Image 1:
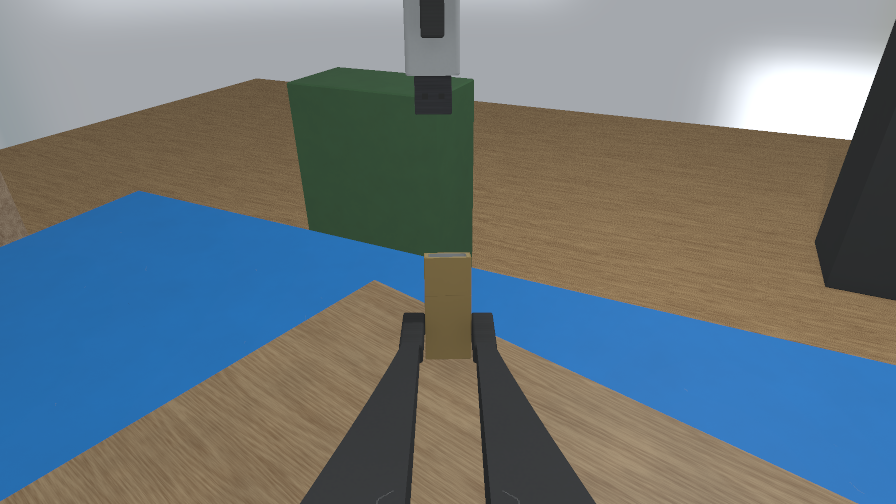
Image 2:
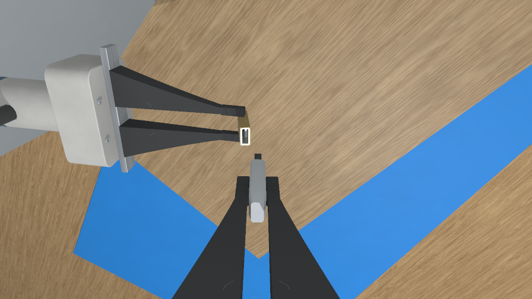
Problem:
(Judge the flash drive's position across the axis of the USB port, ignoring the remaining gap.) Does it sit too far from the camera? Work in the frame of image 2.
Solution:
No.

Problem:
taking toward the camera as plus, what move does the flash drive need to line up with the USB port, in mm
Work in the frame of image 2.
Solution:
-3.1 mm

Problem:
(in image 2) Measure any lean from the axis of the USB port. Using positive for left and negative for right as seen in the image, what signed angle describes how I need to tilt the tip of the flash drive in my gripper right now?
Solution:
6°

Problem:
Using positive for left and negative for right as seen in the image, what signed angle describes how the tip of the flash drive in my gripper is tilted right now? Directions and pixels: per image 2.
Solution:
-6°

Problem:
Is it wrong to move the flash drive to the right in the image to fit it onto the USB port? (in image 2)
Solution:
Yes

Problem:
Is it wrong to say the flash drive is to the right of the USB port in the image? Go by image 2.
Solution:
No

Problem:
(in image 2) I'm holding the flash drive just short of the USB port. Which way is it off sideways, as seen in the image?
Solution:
Right.
